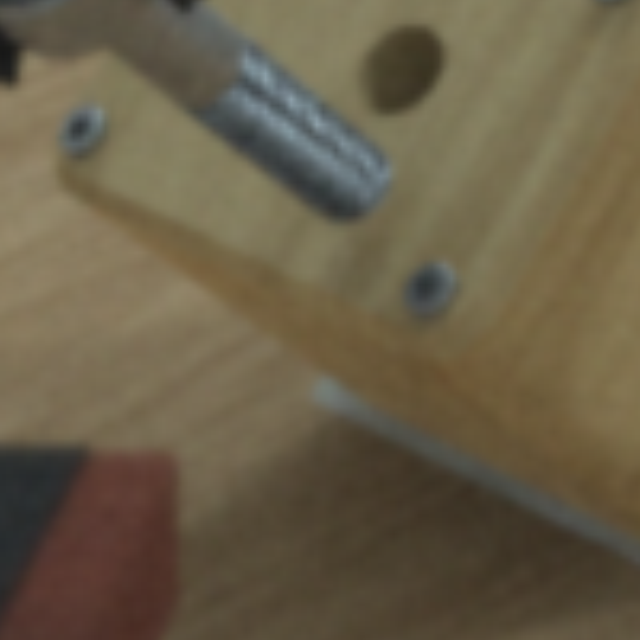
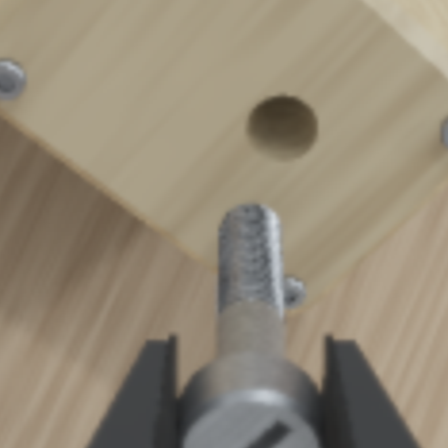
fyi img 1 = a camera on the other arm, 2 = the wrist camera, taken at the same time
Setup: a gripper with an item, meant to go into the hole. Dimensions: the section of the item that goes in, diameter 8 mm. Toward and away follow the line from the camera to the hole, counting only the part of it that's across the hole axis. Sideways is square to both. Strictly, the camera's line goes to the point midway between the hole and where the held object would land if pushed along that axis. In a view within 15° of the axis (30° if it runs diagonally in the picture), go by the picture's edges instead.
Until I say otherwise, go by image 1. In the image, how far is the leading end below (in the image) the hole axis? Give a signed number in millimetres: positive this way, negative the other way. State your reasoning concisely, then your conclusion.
Leading end at (354,186), hole at (401,69)
Gap along the axis ≈ 3.1 mm
Pushed straight in, it lands at (373,201)
Its miss has a component of 119.0 px down in the image
Scale that way ≈ 11.57 px/mm
Offset = 119.0 / 11.57 = 10.3 mm
Answer: 10.3
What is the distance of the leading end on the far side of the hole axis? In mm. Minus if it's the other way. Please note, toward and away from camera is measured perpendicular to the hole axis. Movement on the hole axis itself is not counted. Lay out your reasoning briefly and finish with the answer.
Image 1: leading end at (354,186), hole at (401,69)
Image 2: leading end at (250,229), hole at (281,129)
Let g be the gap along the axis, d the offset away from image 1's camera, and s the offset downward in image 1
s ≈ 10.3 mm
In image 1 it looks -3.5 mm out along the axis: 0.69 g + 0.72 d - 0.02 s = -3.5
In image 2 it looks 12.0 mm out along the axis: 0.45 g - 0.75 d + 0.47 s = 12.0
Solving: g = 3.2 mm, d = -7.6 mm
Answer: -7.6
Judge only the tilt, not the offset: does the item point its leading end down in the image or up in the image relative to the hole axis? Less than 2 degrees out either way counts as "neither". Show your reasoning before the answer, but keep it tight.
Leading end at (354,186)
30 mm back along its center line: (145,17)
If it were straight, that would be at (147,21)
The difference has a component of 2.2 px up in the image
At about 12.87 px/mm, that's 2.2 / 12.87 = 0.2 mm
Its back end leans asin(0.2 / 30) = 0° that way
Answer: neither
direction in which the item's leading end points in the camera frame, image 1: [0.45, 0.44, 0.78]
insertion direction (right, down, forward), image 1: [0.44, 0.43, 0.79]
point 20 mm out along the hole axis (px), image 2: (286,214)
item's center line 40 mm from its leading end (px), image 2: (250,430)
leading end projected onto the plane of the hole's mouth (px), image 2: (250,216)
